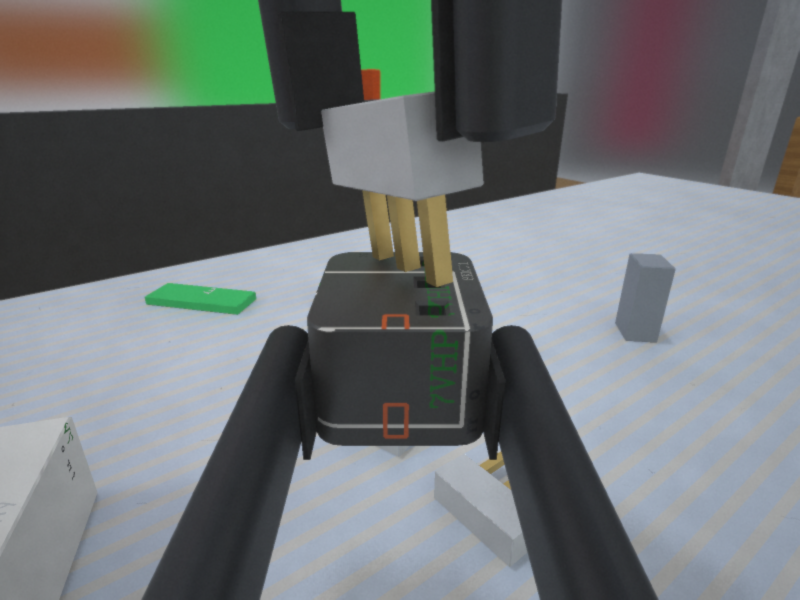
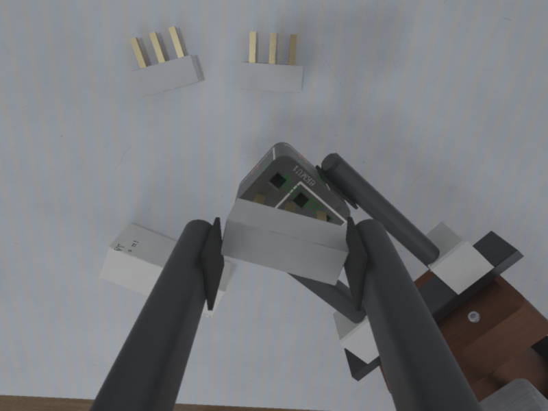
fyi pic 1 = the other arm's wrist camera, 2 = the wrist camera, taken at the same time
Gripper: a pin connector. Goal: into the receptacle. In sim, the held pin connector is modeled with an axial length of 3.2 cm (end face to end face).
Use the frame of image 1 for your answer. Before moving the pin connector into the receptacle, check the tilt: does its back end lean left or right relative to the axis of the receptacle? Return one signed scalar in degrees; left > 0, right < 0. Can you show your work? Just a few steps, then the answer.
Leading end at (408, 268)
30 mm back along its center line: (388, 112)
If it were straight, that would be at (409, 111)
The difference has a component of 21.7 px left
At about 5.53 px/mm, that's 21.7 / 5.53 = 3.9 mm
Its back end leans asin(3.9 / 30) = 7° that way, so its leading end points right
Final answer: +7

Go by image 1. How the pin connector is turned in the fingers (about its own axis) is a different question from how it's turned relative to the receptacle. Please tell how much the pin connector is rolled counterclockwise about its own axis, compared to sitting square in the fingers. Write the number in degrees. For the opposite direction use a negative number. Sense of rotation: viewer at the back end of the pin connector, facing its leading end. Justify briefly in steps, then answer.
Across its leading end, its midline runs from (400, 270) to (416, 265)
Square in the fingers, that would run from (402, 270) to (414, 265)
So it's rolled about 14° clockwise
Final answer: -14

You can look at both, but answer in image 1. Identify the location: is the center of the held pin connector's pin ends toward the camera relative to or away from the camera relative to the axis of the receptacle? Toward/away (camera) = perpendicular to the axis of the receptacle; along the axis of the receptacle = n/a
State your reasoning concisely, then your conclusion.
Image 1: leading end at (408, 268), receptacle at (428, 282)
Image 2: leading end at (290, 206), receptacle at (301, 200)
Let g be the gap along the axis, d the offset away from image 1's camera, and s the offset to the right in image 1
s ≈ -4.2 mm
In image 1 it looks 2.7 mm out along the axis: 0.92 g + 0.39 d + 0.01 s = 2.7
In image 2 it looks 1.3 mm out along the axis: 0.38 g - 0.79 d - 0.49 s = 1.3
Solving: g = 2.1 mm, d = 2.0 mm
Final answer: away

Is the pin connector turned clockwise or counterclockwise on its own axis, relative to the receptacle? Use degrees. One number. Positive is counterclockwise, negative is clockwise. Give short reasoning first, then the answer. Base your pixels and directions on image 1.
Across its leading end, its midline runs from (400, 270) to (416, 265)
Matched to the receptacle, that would run from (399, 269) to (417, 267)
So it's rolled about 28° counterclockwise
Final answer: +28

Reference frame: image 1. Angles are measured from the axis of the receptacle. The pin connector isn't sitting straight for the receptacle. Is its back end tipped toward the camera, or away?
Away

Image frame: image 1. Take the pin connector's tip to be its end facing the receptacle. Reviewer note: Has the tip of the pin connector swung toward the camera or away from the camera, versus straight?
The tip has swung 3° toward the camera.
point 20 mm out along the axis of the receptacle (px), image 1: (431, 182)
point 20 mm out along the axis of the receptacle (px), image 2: (306, 222)
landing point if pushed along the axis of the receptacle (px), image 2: (289, 204)
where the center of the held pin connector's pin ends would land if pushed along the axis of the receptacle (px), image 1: (408, 277)
